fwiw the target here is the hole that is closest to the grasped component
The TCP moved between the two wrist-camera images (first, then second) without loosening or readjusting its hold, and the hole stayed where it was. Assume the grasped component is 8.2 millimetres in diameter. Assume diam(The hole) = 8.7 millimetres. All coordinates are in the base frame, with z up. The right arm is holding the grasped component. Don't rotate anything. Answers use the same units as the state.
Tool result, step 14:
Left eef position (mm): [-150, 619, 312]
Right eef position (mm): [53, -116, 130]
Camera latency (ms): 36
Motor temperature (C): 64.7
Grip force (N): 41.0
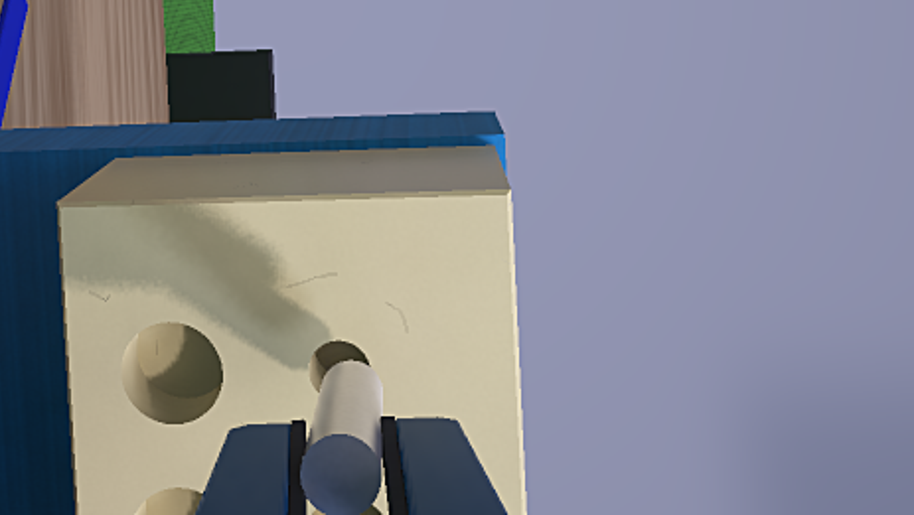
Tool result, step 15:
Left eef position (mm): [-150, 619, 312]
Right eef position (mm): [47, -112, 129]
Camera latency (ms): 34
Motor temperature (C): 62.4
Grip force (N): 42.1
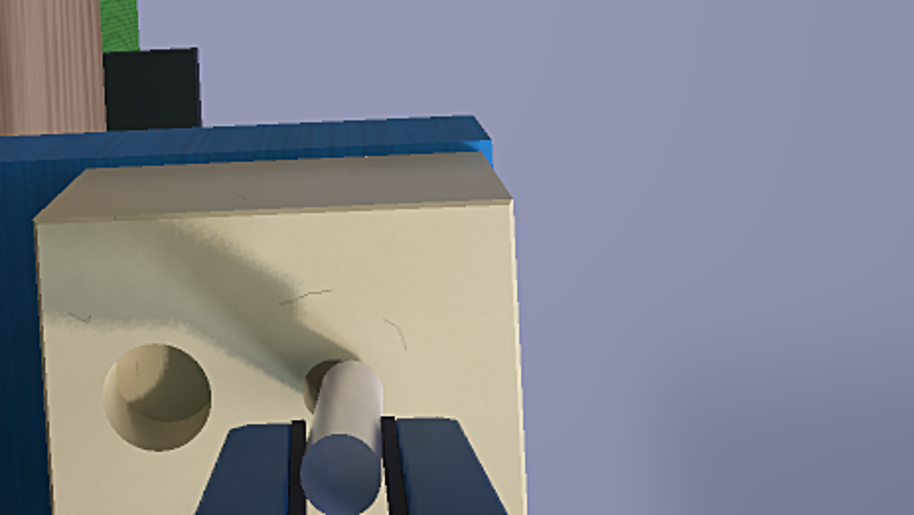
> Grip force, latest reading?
42.1 N
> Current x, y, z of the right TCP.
[47, -112, 129]
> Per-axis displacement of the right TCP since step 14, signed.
[-6, 4, -1]
